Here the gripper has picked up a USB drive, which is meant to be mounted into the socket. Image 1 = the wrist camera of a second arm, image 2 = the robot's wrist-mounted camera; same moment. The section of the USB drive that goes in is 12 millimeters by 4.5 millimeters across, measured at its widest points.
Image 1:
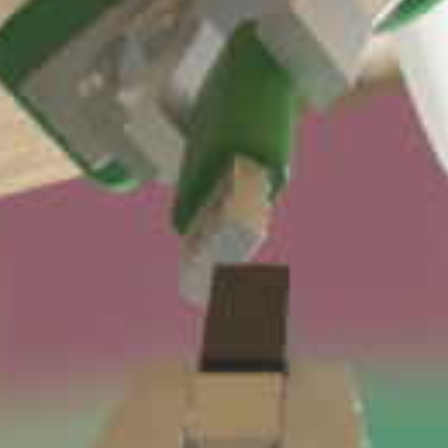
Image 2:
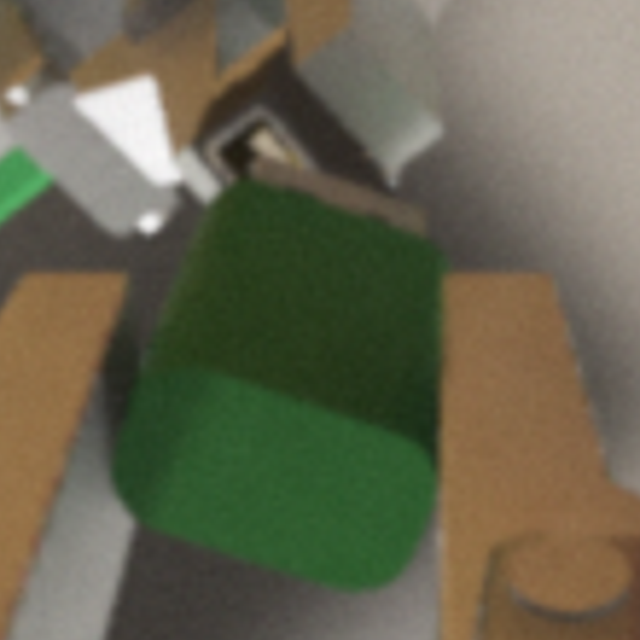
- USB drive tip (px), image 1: [219, 264]
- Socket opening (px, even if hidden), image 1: [256, 323]
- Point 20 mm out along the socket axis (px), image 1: [268, 205]
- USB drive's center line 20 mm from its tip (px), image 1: [234, 160]
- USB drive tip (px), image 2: [333, 209]
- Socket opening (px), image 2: [289, 195]
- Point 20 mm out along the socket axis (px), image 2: [260, 294]
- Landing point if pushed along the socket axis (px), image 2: [342, 164]
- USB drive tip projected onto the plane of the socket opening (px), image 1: [209, 327]
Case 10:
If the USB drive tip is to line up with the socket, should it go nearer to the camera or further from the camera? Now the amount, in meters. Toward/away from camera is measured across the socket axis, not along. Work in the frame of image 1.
Nearer, 0.0013 m
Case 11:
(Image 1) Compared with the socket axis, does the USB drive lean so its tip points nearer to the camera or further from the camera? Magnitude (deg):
0°
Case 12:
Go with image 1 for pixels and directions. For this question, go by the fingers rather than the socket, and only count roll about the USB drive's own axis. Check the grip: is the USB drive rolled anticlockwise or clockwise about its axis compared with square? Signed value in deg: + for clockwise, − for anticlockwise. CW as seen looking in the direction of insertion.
+20
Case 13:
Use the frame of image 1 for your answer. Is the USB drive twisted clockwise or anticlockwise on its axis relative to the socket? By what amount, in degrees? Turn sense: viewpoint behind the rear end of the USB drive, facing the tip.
Anticlockwise, 33°
